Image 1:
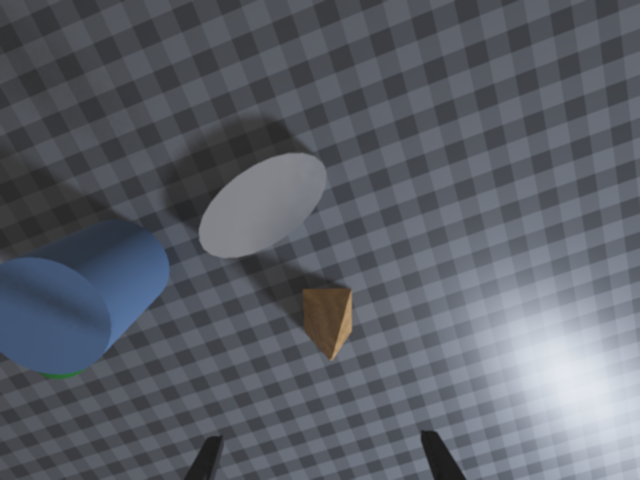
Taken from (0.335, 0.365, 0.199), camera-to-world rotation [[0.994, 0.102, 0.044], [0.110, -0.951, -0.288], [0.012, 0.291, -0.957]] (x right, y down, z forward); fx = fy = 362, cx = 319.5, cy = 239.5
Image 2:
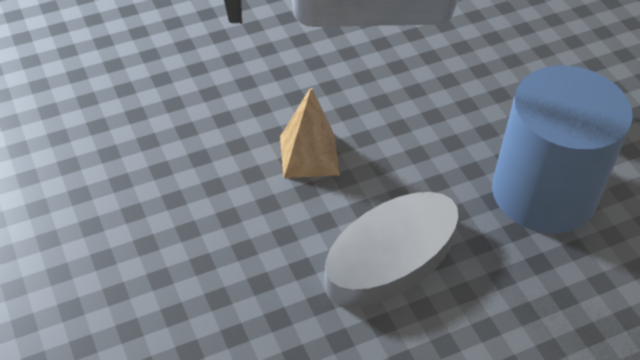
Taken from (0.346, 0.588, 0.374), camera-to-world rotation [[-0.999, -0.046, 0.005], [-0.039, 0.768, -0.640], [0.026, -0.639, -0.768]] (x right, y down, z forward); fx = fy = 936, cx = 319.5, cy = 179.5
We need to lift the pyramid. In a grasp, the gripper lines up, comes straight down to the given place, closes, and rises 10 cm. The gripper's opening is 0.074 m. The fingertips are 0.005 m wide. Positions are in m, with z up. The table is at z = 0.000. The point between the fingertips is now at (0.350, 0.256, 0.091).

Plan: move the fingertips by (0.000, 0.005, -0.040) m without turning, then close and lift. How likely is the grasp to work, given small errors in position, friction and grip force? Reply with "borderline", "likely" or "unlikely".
borderline

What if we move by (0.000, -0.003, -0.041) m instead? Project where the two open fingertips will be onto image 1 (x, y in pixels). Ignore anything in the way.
(244, 374) and (395, 370)

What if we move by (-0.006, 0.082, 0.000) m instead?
(211, 226) and (450, 221)

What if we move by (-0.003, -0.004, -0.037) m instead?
(236, 382) and (392, 378)

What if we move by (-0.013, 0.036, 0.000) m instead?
(189, 355) and (403, 349)

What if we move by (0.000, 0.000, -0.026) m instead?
(237, 392) and (404, 388)
